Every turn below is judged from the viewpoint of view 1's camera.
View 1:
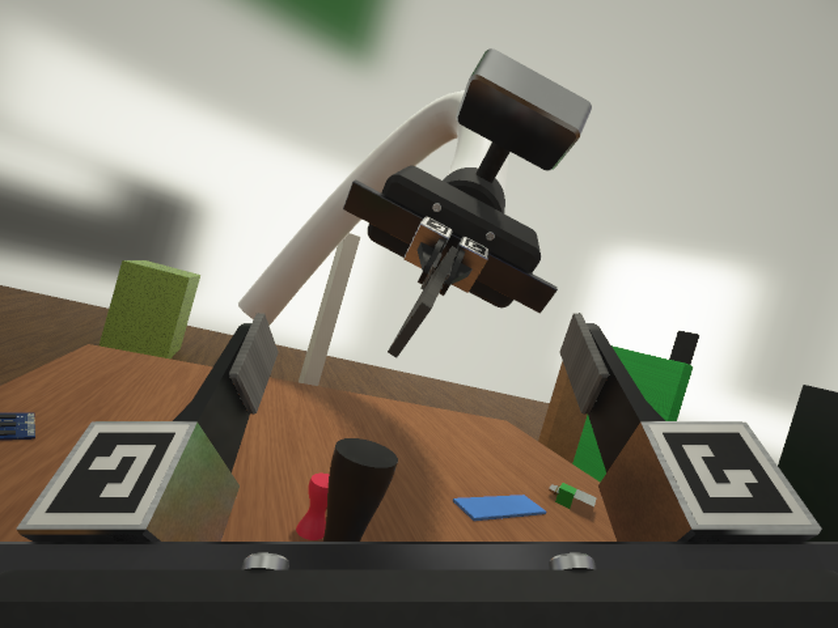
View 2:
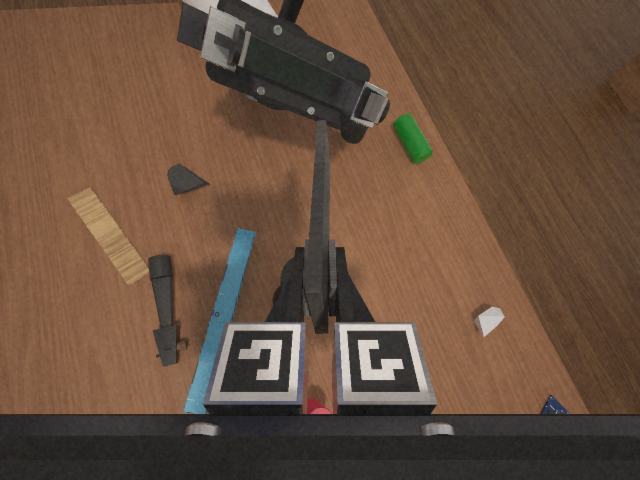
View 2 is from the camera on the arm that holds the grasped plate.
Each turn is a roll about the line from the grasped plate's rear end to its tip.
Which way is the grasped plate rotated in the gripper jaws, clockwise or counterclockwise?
clockwise

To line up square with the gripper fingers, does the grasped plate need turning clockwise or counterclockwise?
counterclockwise

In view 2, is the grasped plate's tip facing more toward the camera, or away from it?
away
